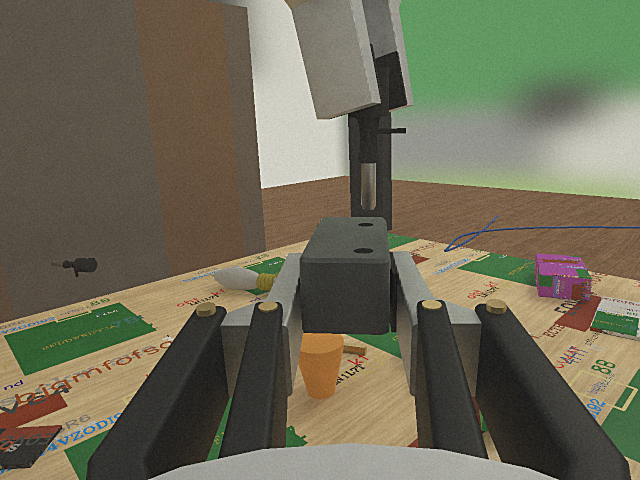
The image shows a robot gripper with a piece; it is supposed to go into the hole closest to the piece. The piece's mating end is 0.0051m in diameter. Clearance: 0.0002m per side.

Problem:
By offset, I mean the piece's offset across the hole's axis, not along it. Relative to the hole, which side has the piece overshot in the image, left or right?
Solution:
Right

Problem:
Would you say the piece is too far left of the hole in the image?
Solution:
No
